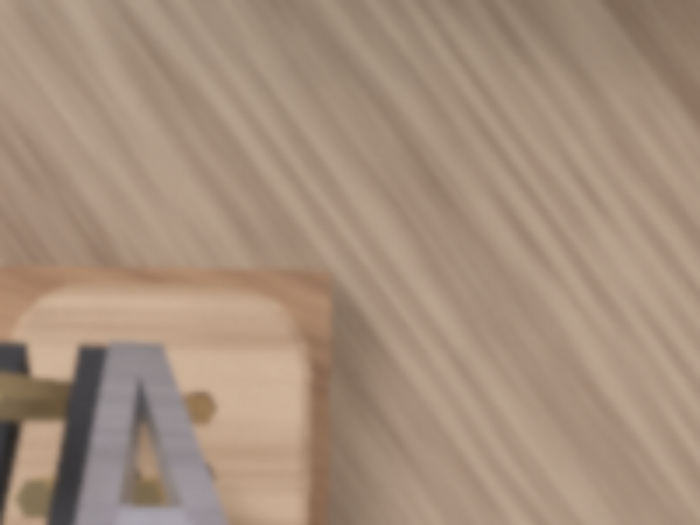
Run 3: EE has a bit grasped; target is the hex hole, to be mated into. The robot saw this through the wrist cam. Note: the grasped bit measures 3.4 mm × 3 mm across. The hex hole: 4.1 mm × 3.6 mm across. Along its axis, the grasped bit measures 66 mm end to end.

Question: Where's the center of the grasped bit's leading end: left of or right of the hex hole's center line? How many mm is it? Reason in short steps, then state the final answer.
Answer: Tip at [199, 410], hex hole at [199, 408]
Gap along the axis ≈ 23.0 mm
Pushed straight in, it lands at [212, 412]
Its miss has a component of 13.3 px right
Scale that way ≈ 8.89 px/mm
Offset = 13.3 / 8.89 = 1.5 mm
So: 1.5 mm right
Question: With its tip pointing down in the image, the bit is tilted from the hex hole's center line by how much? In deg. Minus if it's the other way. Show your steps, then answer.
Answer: Tip at [199, 410]
50 mm back along its center line: [50, 400]
If it were straight, that would be at [152, 403]
The difference has a component of 2.9 px up in the image
At about 14.24 px/mm, that's 2.9 / 14.24 = 0.2 mm
Its tail end leans asin(0.2 / 50) = 0° that way
So: 0
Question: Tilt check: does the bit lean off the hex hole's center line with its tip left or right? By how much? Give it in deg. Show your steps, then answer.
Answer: Tip at [199, 410]
50 mm back along its center line: [50, 400]
If it were straight, that would be at [152, 403]
The difference has a component of 103.5 px left
At about 14.26 px/mm, that's 103.5 / 14.26 = 7.3 mm
Its tail end leans asin(7.3 / 50) = 8° that way, so its tip points right
So: 8° right
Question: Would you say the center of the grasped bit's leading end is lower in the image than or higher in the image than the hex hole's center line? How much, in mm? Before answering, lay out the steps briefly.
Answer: Tip at [199, 410], hex hole at [199, 408]
Gap along the axis ≈ 23.0 mm
Pushed straight in, it lands at [212, 412]
Its miss has a component of 4.6 px down in the image
Scale that way ≈ 8.89 px/mm
Offset = 4.6 / 8.89 = 0.5 mm
So: 0.5 mm lower
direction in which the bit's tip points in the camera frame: [0.13, 0.04, 0.99]
